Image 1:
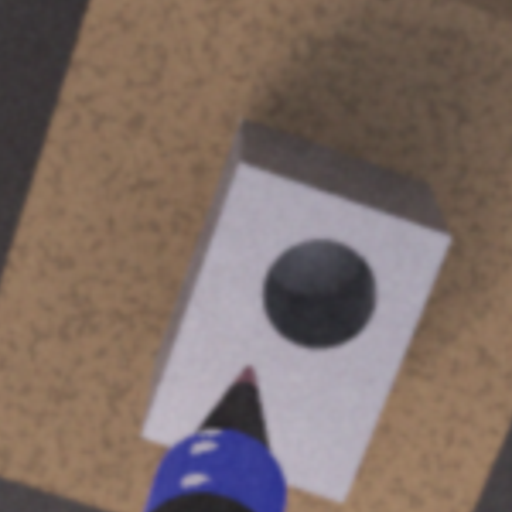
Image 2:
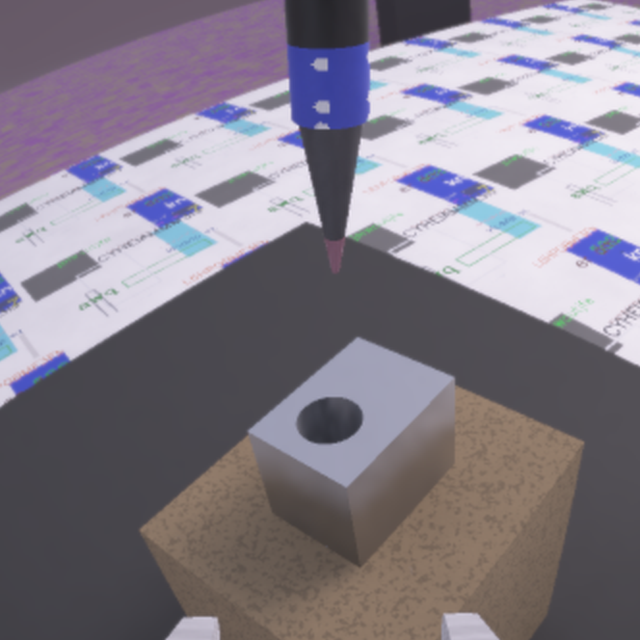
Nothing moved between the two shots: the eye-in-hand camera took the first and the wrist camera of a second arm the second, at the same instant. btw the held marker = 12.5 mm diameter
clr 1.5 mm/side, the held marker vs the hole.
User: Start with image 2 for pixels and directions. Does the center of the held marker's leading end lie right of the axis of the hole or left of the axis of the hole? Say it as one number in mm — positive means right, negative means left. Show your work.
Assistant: Leading end at [335, 271], hole at [329, 419]
Gap along the axis ≈ 44.0 mm
Pushed straight in, it lands at [360, 441]
Its miss has a component of 27.1 px right
Scale that way ≈ 4.47 px/mm
Offset = 27.1 / 4.47 = 6.1 mm
So: +6.1
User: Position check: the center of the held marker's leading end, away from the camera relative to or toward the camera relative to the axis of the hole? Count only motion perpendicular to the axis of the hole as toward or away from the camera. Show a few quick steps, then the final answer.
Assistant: Image 2: leading end at [335, 271], hole at [329, 419]
Image 1: leading end at [249, 370], hole at [319, 294]
Let g be the gap along the axis, d the offset away from image 2's camera, and s the offset to the right in image 2
s ≈ 6.1 mm
In image 2 it looks 25.8 mm out along the axis: 0.72 g + 0.69 d - 0.02 s = 25.8
In image 1 it looks 7.3 mm out along the axis: 0.3 g + 0.9 d + 0.32 s = 7.3
Solving: g = 44.5 mm, d = -8.9 mm
So: Toward
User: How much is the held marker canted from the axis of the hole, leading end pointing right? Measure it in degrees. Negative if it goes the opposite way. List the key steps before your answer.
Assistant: Leading end at [335, 271]
30 mm back along its center line: [330, 111]
If it were straight, that would be at [311, 113]
The difference has a component of 19.5 px right
At about 6.37 px/mm, that's 19.5 / 6.37 = 3.1 mm
Its rear end leans asin(3.1 / 30) = 6° that way, so its leading end points left
So: -6
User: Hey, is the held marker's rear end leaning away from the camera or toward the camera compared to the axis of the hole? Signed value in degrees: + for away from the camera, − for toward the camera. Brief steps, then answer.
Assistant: If it were straight, the held marker would be seen about 58° from end-on
It's seen about 59° from end-on
Its rear end leans 59 - 58 = 1° away from the camera, so its leading end points toward the camera
So: +1
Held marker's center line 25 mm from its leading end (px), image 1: [225, 471]
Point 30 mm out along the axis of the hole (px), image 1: [328, 370]
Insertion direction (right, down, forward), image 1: [-0.01, -0.34, 0.94]
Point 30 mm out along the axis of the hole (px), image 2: [310, 313]
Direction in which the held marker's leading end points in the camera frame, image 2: [0.04, 0.74, 0.68]
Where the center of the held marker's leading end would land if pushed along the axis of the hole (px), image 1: [250, 259]
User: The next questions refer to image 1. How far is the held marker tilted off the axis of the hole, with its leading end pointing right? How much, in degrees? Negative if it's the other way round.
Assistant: +5
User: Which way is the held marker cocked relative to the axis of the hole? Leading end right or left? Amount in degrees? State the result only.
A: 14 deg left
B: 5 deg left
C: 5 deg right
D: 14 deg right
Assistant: C
